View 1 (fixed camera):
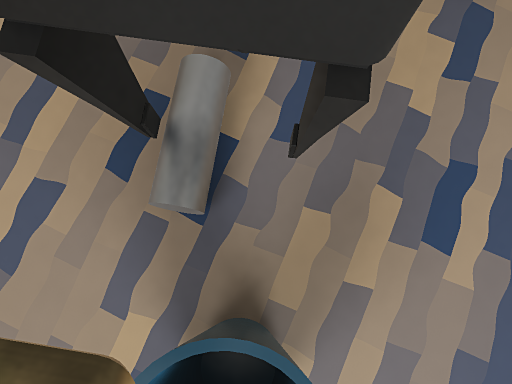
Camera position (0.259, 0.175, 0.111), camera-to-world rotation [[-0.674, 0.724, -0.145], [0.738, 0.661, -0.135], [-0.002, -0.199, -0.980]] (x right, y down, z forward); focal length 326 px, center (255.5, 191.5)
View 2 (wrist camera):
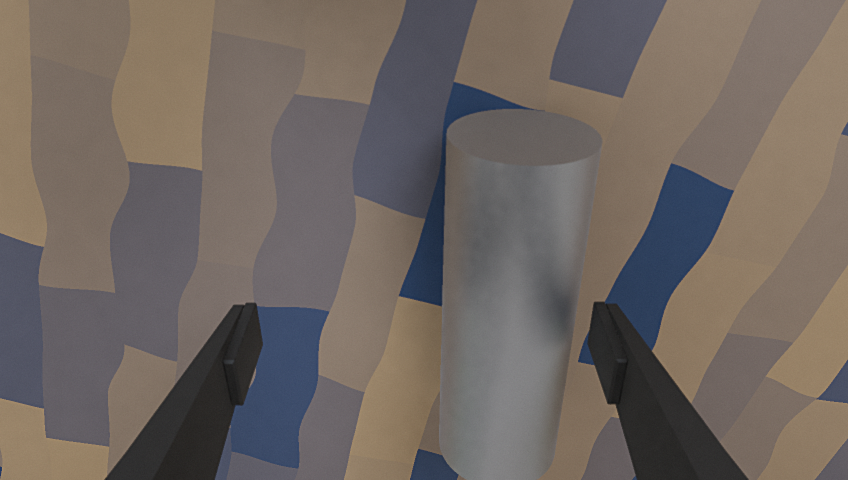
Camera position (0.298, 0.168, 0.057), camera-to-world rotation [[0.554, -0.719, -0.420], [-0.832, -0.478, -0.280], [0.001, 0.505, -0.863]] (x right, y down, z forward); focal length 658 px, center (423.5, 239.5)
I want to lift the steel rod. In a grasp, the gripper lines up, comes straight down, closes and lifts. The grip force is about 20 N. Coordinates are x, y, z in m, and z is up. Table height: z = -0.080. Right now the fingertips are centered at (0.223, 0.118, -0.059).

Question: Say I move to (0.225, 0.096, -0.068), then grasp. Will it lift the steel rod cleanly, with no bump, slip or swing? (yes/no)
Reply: yes

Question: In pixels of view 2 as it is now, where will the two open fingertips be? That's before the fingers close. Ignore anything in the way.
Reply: (352, 336) and (654, 335)

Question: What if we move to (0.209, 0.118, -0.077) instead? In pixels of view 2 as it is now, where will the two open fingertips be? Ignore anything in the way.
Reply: (250, 317) and (538, 316)

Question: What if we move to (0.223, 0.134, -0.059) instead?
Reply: (191, 289) and (531, 288)

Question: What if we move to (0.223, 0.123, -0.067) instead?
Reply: (247, 293) and (565, 292)

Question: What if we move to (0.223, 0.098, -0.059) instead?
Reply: (336, 362) and (652, 361)
